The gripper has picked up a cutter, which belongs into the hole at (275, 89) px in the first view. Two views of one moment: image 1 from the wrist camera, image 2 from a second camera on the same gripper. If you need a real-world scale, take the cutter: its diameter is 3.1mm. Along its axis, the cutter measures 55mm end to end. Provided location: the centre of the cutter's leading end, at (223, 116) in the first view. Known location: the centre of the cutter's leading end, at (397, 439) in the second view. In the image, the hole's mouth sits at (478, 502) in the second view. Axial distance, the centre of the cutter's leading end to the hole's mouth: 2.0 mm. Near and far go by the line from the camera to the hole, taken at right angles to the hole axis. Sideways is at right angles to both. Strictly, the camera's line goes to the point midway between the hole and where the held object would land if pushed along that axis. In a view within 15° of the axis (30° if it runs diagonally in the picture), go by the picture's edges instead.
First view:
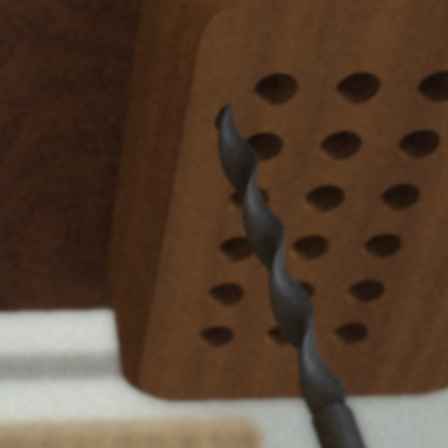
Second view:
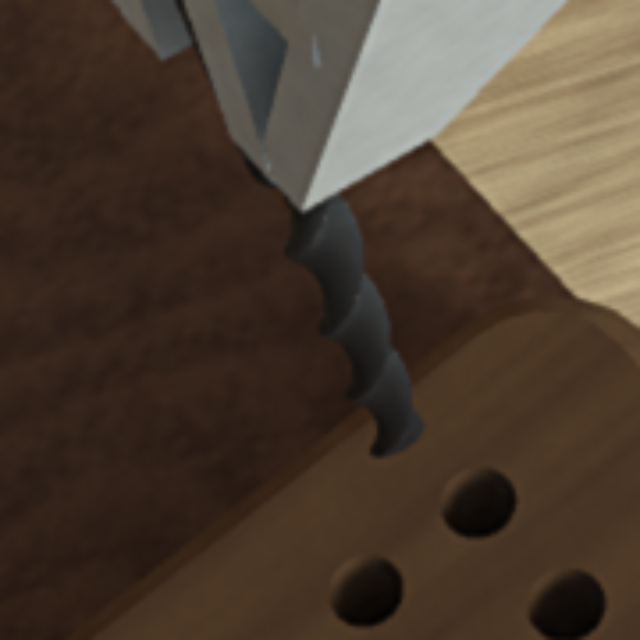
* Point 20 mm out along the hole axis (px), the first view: (322, 269)
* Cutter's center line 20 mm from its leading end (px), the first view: (289, 298)
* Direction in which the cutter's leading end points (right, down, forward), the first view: [-0.15, -0.74, 0.66]
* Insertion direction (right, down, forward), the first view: [-0.05, -0.75, 0.66]
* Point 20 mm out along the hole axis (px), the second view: (404, 320)
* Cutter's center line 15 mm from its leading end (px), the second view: (352, 322)
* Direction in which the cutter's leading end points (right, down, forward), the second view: [0.15, 0.19, 0.97]
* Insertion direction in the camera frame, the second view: [0.21, 0.27, 0.94]
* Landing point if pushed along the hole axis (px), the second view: (404, 454)
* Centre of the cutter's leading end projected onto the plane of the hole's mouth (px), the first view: (220, 100)
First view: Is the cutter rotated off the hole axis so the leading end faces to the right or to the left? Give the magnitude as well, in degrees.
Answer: 5° left
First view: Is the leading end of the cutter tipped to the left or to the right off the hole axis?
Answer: Left
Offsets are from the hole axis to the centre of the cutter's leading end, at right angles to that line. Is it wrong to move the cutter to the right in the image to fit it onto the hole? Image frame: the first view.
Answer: No
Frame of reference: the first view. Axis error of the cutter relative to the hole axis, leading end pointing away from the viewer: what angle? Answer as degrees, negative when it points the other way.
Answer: -2
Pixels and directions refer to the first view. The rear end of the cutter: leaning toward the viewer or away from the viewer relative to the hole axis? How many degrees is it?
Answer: 2° away
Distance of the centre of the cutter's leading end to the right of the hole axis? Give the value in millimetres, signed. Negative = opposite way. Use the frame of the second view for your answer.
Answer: -2
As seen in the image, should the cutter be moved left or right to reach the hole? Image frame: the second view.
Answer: Right
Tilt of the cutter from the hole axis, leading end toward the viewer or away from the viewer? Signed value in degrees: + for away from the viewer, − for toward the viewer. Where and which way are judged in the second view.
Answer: 5
